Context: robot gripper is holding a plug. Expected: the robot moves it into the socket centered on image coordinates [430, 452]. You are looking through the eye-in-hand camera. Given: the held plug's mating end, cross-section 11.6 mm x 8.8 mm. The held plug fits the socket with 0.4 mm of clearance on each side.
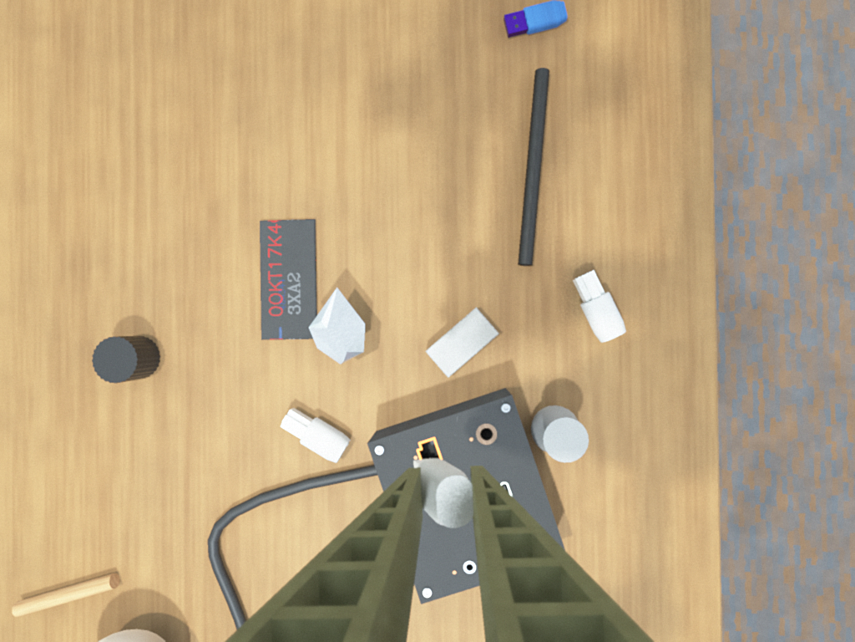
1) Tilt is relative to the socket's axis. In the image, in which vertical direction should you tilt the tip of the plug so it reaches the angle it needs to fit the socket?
Up

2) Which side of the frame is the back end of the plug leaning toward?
Right

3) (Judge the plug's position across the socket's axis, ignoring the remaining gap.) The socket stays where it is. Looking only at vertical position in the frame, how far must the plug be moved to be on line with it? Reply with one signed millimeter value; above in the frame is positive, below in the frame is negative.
-12 mm

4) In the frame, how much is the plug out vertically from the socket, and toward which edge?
12 mm, toward the top edge

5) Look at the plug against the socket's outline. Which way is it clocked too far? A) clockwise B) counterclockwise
A

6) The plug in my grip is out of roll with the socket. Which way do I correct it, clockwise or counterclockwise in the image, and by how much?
Counterclockwise, by 16°.
